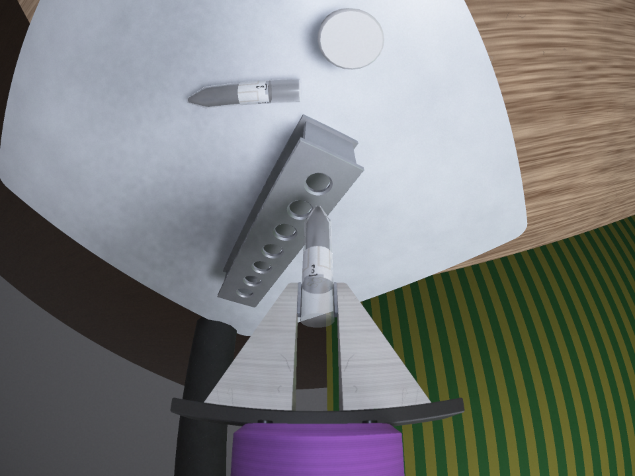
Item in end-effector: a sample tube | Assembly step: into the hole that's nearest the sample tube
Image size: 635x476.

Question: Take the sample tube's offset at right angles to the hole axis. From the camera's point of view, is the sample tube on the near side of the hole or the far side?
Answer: The far side.
